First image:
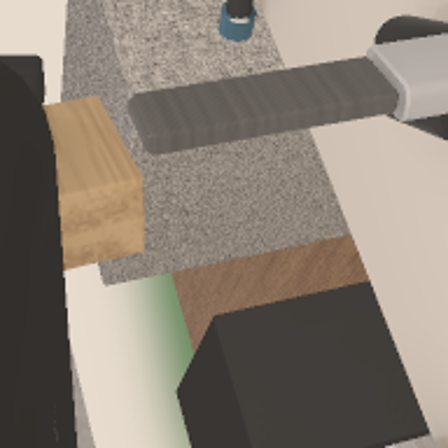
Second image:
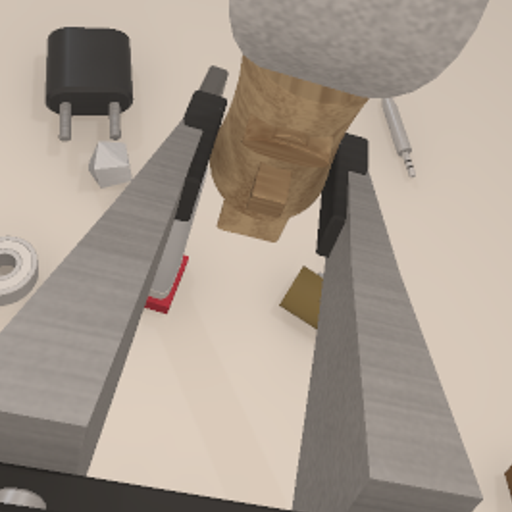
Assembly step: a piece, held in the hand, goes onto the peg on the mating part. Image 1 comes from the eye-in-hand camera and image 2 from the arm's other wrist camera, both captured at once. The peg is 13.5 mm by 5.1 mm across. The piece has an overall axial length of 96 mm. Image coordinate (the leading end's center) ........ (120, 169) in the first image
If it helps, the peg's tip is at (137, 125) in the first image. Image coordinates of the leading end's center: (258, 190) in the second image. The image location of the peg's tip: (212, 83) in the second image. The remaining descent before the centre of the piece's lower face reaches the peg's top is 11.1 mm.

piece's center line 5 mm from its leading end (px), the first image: (85, 177)
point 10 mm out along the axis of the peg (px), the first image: (81, 134)
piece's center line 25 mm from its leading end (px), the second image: (284, 126)
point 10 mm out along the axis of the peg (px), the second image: (219, 57)
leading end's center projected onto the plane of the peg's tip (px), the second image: (247, 216)
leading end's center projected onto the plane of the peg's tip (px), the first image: (198, 155)
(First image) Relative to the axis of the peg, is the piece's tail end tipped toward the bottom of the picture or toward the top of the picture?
down
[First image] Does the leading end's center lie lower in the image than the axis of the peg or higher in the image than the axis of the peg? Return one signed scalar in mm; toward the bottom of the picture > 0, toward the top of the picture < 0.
6
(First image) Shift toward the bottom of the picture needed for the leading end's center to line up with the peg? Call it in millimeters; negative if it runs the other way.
-6
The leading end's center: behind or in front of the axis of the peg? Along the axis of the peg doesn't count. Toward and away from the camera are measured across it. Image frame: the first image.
in front
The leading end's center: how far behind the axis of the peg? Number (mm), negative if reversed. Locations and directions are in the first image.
-36
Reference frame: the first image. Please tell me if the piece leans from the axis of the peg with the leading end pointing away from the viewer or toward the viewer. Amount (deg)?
away, 2 deg
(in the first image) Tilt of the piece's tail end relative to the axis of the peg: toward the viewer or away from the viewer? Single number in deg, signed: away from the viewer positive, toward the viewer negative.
-2
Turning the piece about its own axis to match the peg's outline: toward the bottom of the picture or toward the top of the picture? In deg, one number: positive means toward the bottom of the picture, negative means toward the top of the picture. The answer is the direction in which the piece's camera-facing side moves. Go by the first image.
4
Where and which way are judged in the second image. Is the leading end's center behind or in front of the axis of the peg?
in front
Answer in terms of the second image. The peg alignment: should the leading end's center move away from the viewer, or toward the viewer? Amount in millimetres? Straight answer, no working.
away, 33 mm
